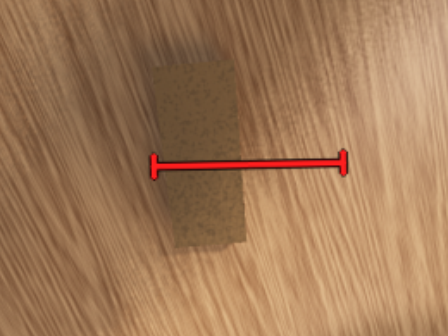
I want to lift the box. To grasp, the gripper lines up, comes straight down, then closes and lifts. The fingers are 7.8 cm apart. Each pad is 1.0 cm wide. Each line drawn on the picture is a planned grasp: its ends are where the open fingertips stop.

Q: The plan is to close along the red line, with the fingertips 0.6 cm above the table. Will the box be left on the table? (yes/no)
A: no
